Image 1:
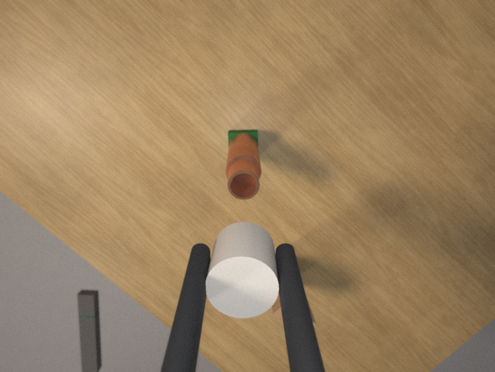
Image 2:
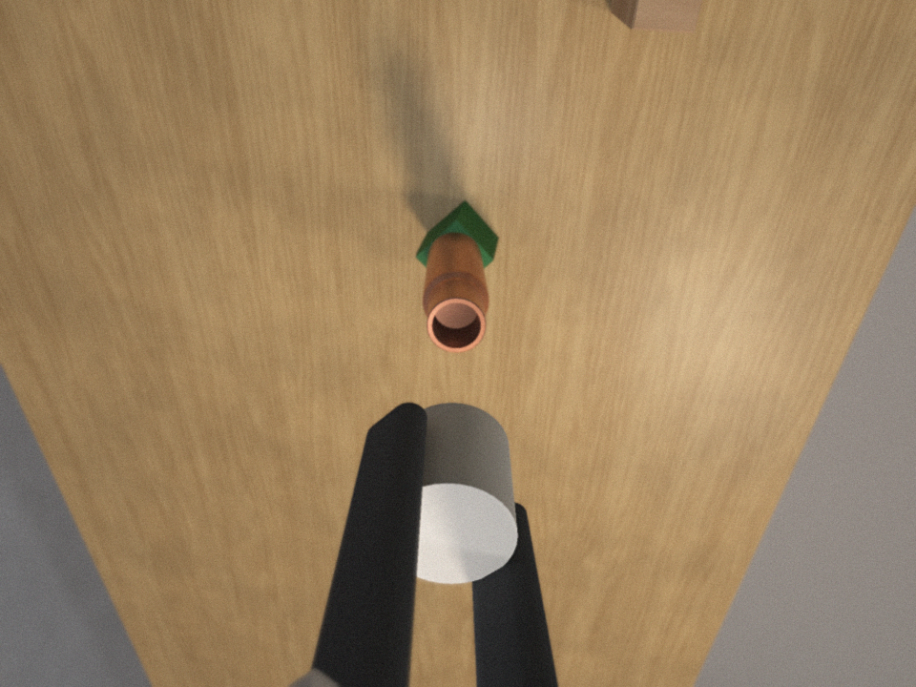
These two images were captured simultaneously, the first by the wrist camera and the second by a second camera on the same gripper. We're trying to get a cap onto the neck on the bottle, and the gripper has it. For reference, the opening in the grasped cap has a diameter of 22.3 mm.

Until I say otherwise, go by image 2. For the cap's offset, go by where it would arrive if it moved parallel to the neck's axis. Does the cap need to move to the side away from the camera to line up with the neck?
No
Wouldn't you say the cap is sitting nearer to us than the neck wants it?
No
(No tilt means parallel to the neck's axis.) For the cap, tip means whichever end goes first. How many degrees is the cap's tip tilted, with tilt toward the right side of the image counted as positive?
2°
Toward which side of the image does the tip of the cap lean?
Right
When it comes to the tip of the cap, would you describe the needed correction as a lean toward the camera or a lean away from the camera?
Away
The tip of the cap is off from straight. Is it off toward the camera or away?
toward
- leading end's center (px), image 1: (244, 248)
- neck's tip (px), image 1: (243, 185)
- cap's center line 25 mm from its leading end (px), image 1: (242, 284)
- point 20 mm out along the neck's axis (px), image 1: (243, 199)
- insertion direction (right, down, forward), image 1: [0.00, -0.40, 0.92]
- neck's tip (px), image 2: (456, 326)
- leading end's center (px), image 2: (452, 449)
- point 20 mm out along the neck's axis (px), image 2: (457, 349)
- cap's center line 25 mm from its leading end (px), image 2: (449, 528)
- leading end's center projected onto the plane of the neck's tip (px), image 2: (451, 329)
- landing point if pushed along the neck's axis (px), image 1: (243, 182)
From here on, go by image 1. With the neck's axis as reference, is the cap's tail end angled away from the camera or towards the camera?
towards
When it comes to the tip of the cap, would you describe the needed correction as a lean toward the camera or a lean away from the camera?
Toward
